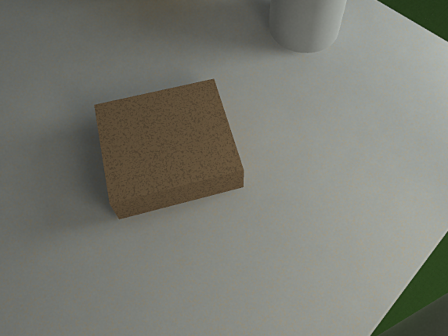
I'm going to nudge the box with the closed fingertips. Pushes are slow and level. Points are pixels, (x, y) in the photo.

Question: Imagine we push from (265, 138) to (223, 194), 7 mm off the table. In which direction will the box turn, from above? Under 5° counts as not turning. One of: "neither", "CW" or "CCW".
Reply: CW
